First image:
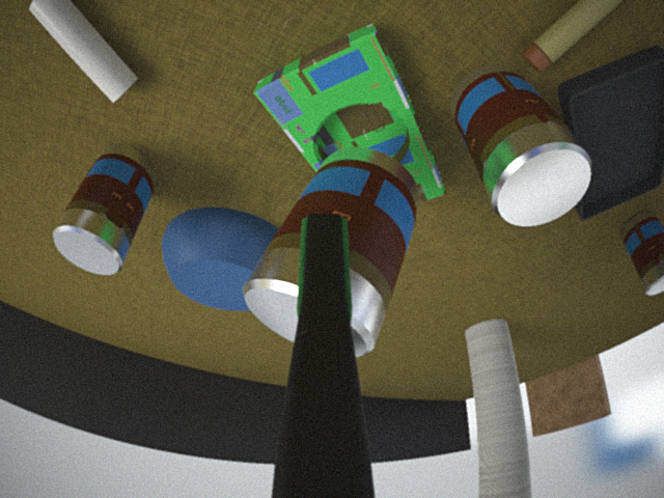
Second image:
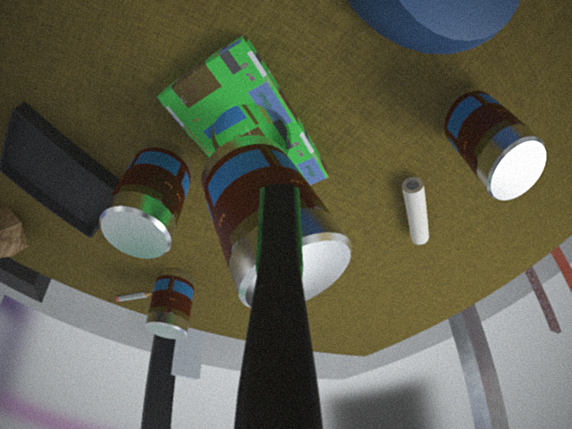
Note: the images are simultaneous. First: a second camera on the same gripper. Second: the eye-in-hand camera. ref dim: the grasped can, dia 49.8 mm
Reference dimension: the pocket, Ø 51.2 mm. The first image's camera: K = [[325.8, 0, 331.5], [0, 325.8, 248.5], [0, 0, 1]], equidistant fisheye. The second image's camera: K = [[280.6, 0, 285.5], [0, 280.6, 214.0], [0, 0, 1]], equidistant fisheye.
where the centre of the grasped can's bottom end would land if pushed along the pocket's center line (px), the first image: [364, 145]
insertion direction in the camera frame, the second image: [-0.03, -0.72, 0.69]
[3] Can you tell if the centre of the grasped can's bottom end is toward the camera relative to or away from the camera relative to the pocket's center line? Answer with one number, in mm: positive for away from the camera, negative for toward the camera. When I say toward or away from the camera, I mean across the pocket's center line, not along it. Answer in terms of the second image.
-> 0.2
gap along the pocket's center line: 34.6 mm
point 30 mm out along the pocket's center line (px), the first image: [367, 183]
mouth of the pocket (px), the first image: [363, 146]
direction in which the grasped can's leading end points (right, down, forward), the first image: [0.37, -0.75, 0.55]
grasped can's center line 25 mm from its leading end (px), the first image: [351, 227]
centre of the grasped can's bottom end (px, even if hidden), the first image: [368, 189]
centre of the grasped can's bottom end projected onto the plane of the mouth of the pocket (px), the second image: [249, 141]
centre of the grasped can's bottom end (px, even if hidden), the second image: [244, 172]
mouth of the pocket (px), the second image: [249, 140]
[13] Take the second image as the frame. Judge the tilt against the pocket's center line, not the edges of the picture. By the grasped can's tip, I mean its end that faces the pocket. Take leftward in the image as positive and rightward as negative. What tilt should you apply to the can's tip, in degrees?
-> -21.3°
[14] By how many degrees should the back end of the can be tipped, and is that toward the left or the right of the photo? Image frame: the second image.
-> 21.3°, toward the left.
